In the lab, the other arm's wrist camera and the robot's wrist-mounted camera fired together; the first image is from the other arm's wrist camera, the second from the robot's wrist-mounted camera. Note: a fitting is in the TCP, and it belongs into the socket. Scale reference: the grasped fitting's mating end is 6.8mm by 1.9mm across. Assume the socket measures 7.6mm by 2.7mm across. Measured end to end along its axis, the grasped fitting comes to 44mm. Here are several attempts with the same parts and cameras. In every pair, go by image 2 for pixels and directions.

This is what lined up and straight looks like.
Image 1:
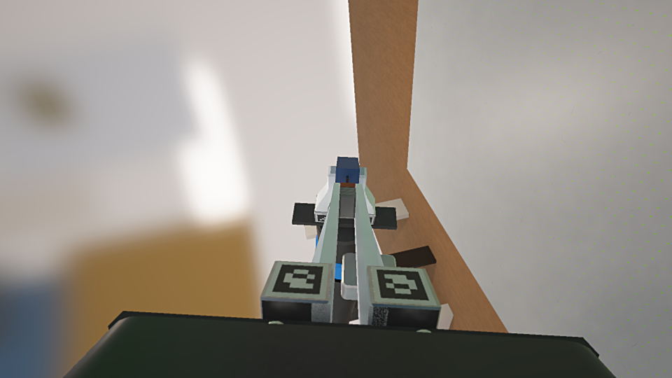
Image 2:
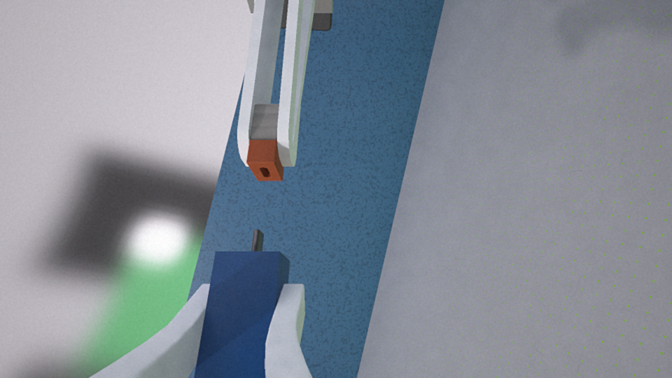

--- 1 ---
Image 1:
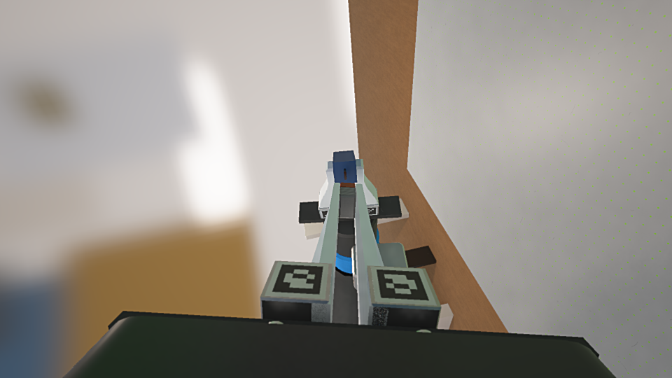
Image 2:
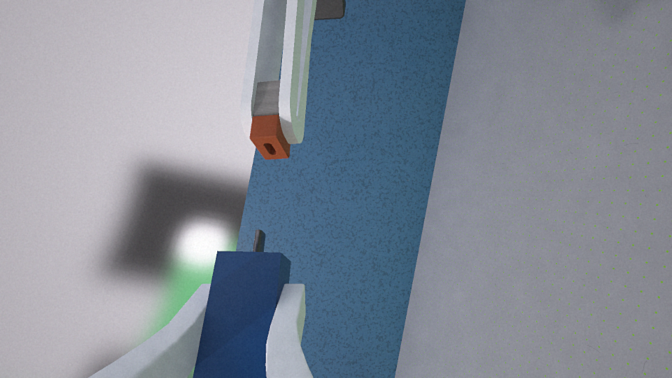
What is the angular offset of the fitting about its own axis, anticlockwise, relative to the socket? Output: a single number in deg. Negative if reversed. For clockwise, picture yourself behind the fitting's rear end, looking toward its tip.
-7
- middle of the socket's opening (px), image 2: [270, 149]
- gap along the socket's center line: 27.5 mm

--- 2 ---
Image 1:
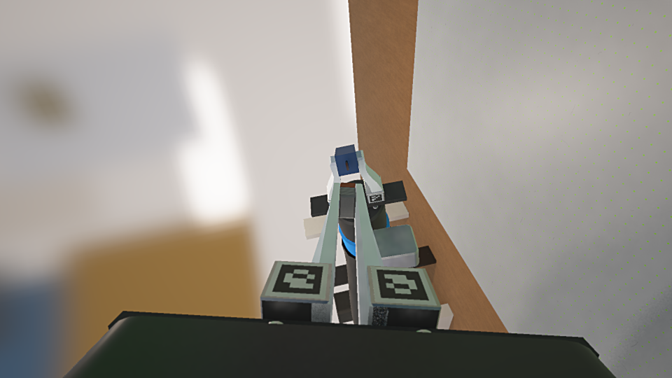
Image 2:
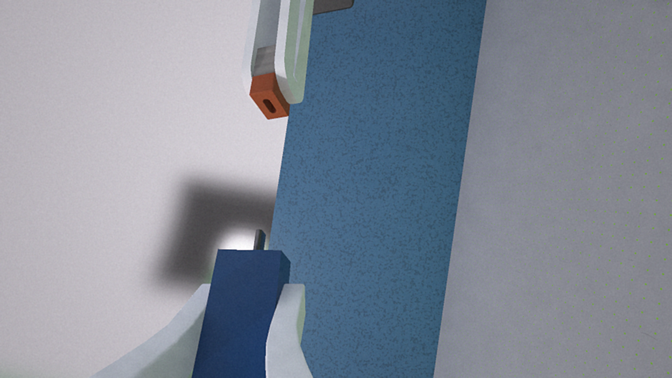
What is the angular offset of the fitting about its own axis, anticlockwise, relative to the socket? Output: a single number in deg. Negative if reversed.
-14
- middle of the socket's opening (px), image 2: [270, 106]
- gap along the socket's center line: 45.6 mm

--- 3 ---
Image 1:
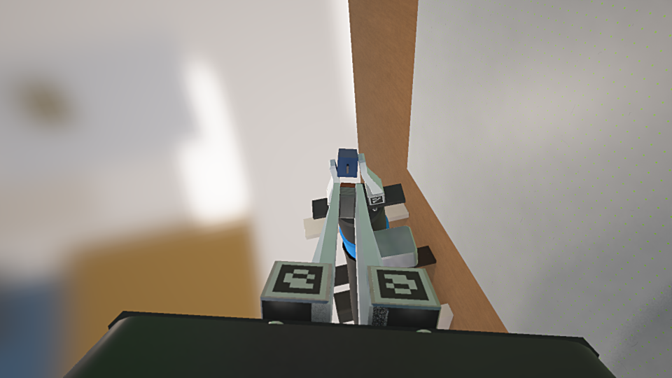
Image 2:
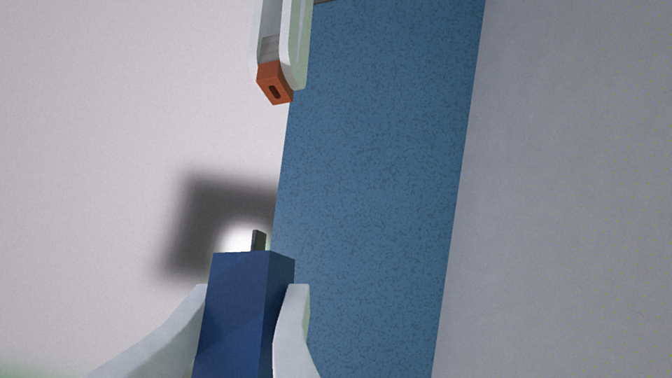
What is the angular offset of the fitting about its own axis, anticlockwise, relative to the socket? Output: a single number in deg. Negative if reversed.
0
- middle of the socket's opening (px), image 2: [275, 92]
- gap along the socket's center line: 55.4 mm

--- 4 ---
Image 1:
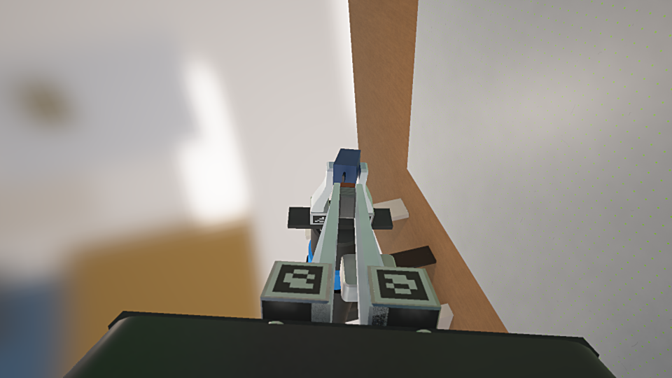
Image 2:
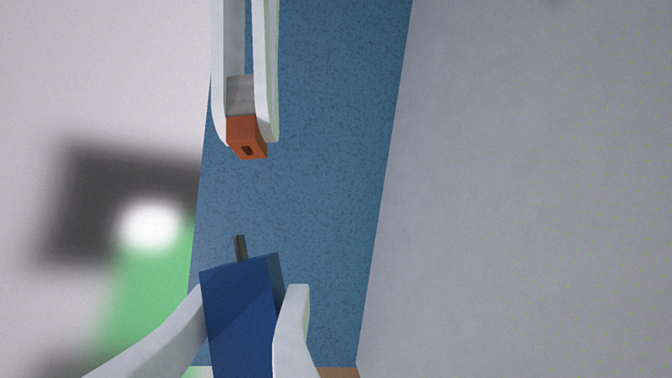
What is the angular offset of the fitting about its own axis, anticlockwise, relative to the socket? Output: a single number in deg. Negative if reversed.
0
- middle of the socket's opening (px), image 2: [248, 151]
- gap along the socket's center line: 26.5 mm
